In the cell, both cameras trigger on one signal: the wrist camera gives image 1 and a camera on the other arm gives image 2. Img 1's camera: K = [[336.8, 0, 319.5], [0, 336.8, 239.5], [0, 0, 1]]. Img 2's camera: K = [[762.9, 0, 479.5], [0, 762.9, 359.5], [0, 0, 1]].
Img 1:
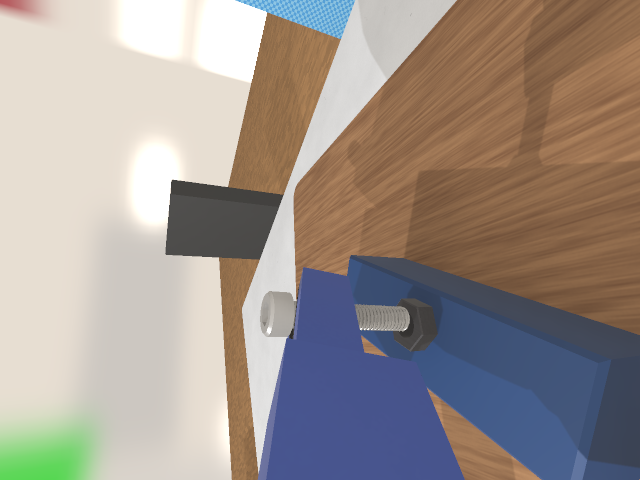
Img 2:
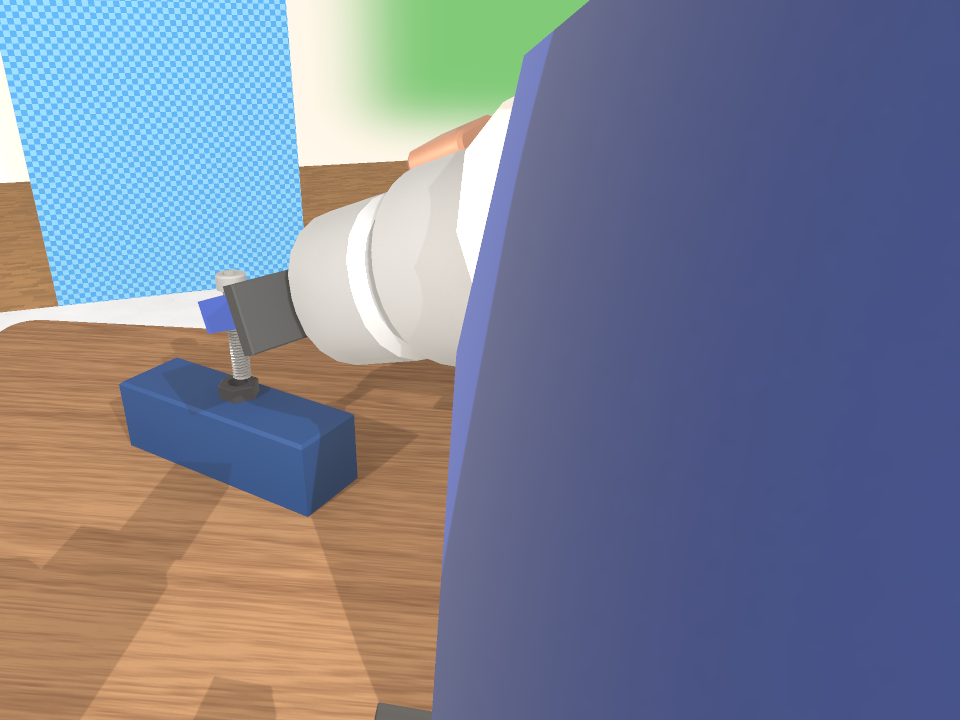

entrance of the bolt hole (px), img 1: (404, 324)
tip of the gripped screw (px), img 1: (402, 318)
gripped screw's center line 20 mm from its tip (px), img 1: (349, 316)
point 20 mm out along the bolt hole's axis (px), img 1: (353, 326)
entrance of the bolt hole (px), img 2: (238, 381)
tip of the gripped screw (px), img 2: (242, 376)
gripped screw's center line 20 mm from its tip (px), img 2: (237, 333)
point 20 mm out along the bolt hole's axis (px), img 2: (232, 339)
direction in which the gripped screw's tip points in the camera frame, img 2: [-0.01, 0.93, 0.37]
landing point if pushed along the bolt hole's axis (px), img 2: (242, 380)
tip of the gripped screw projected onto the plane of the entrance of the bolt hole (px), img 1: (407, 318)

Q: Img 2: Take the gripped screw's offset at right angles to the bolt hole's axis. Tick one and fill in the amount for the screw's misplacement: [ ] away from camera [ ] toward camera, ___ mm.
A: Away from camera, 1.0 mm

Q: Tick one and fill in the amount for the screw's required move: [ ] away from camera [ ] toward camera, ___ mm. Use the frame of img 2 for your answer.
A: Toward camera, 1.0 mm

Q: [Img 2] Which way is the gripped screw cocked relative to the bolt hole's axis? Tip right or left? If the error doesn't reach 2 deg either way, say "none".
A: none

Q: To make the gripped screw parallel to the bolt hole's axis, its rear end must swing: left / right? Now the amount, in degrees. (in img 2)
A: 0 deg

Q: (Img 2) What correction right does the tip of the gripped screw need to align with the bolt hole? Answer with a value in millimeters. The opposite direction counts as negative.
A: -2.0

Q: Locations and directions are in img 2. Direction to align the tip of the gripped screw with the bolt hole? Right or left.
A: left

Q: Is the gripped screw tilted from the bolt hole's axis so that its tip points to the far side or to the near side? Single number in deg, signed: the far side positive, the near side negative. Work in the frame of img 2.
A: -3

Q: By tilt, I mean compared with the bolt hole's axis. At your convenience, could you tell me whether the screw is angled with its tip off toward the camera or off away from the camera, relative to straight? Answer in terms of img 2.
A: Toward
